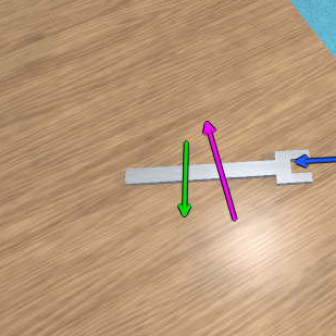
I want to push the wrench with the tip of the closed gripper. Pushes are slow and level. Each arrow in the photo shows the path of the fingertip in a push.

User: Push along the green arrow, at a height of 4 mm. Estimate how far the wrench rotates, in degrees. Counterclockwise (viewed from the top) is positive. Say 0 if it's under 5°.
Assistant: 33
